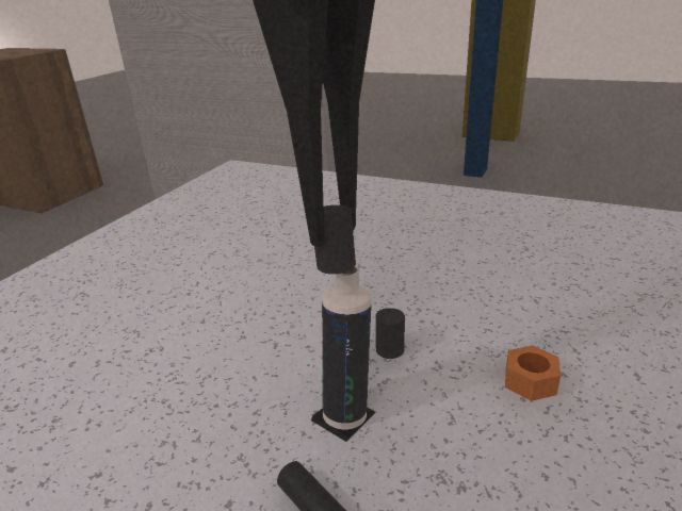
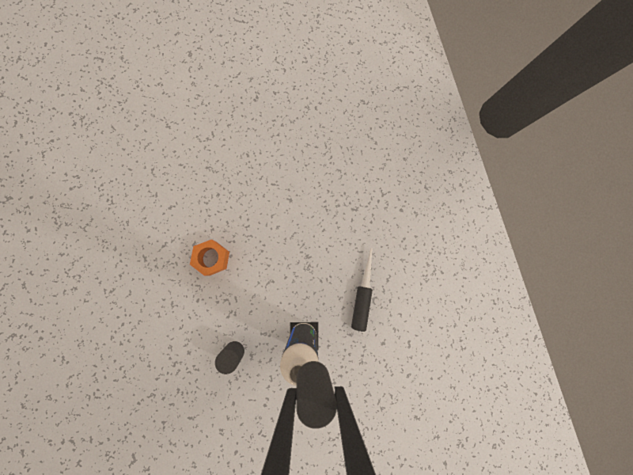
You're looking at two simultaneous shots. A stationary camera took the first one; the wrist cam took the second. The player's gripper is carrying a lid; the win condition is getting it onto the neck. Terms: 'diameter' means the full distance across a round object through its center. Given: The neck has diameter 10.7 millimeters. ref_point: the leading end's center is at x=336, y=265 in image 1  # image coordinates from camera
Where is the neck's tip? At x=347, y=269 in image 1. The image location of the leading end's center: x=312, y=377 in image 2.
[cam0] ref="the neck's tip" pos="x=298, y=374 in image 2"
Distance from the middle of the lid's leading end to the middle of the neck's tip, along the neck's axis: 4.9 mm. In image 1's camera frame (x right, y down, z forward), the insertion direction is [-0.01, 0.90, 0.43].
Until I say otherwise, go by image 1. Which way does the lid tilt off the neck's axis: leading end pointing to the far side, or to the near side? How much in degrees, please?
0 degrees
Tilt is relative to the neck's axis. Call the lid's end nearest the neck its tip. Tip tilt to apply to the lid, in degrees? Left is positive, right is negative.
+6°
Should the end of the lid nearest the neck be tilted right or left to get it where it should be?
left
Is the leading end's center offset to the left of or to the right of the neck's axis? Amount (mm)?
left, 5 mm
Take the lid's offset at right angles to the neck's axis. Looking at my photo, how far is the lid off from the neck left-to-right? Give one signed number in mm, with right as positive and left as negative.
-5 mm
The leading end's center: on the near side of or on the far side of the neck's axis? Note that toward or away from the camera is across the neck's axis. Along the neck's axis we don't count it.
near side
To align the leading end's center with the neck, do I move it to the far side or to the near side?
far side
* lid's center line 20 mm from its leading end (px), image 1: x=331, y=221
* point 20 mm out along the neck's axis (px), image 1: x=348, y=227
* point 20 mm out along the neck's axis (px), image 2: x=295, y=392
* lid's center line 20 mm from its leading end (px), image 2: x=316, y=401
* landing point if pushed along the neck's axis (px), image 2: x=312, y=373
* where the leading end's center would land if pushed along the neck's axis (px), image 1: x=336, y=275
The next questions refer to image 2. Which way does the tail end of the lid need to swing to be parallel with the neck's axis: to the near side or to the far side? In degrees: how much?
near side, 4 degrees
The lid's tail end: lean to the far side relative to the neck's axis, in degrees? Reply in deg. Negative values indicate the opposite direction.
4
